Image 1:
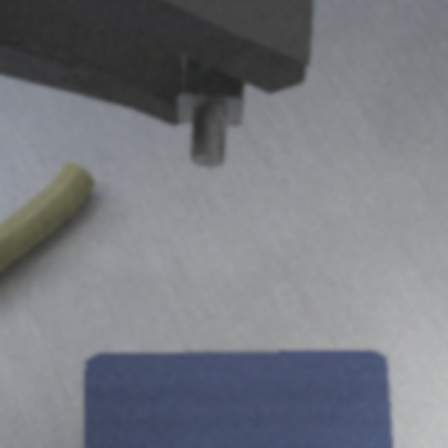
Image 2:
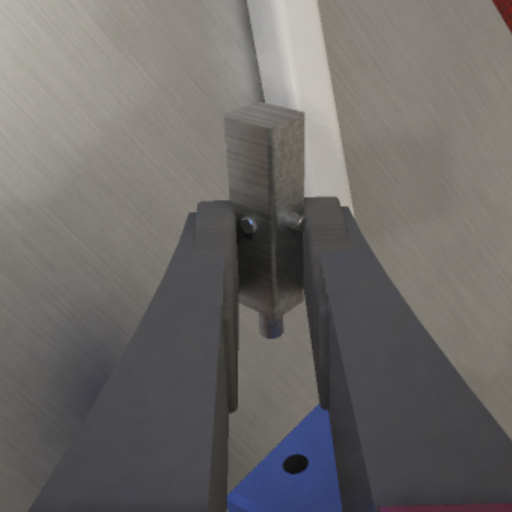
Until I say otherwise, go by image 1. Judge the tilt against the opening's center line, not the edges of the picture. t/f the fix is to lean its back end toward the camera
false

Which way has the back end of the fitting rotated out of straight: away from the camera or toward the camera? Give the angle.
Toward the camera, 8°

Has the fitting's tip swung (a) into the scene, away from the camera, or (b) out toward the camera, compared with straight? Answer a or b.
a

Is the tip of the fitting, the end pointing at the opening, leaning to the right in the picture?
No

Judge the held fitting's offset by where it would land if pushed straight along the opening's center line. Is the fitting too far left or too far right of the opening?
right

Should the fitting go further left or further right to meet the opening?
left

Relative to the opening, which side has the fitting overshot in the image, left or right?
Right
